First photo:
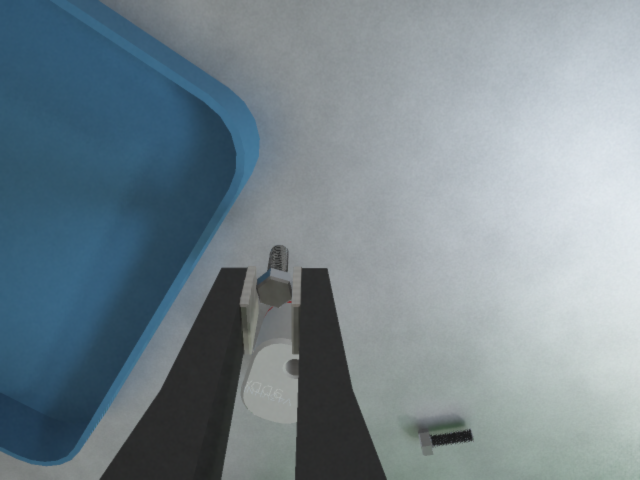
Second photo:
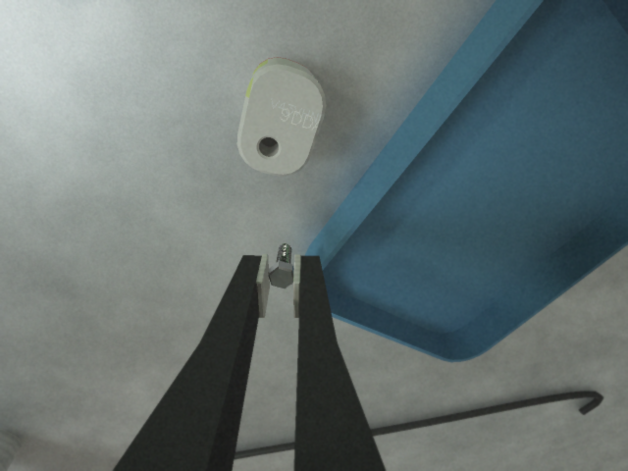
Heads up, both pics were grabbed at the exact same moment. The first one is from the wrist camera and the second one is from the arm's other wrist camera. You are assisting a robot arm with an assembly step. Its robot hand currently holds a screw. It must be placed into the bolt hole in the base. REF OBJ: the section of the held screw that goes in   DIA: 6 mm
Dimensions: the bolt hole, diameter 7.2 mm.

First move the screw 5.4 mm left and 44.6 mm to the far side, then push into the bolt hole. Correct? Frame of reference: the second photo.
Not yet. That move goes the wrong way. Tilt the screw's back end 5° right and 5° to the far side, pivoting on its leading end. Move the screw 5.4 mm left and 44.6 mm to the near side. Then slide it straight in.
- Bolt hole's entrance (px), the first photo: [295, 368]
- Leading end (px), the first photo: [279, 252]
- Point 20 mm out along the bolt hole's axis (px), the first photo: [287, 410]
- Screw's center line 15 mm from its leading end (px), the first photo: [276, 278]
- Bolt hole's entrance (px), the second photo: [268, 147]
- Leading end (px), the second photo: [285, 248]
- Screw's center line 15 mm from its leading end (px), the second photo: [282, 268]
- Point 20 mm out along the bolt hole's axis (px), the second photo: [268, 168]
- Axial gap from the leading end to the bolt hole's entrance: 0.5 mm
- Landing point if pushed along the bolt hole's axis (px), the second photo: [285, 248]
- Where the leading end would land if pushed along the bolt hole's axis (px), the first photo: [279, 251]

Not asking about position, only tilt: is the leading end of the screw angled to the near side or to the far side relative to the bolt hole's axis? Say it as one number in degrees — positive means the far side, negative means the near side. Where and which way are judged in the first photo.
-4
